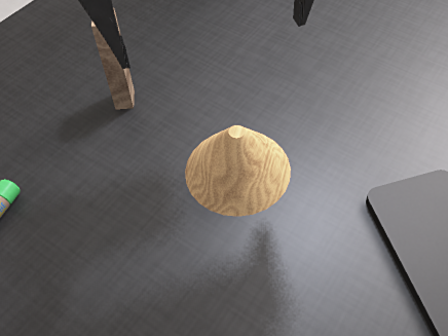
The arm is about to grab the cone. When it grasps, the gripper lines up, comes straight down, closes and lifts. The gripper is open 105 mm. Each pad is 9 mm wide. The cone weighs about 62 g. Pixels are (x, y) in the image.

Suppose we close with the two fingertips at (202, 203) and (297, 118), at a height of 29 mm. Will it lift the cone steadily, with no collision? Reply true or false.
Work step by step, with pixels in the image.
Way in: clear.
The fingers overlap it by 12 mm from their tips.
They meet a corner or a slope.
That's too steep for friction to hold.
Answer: false
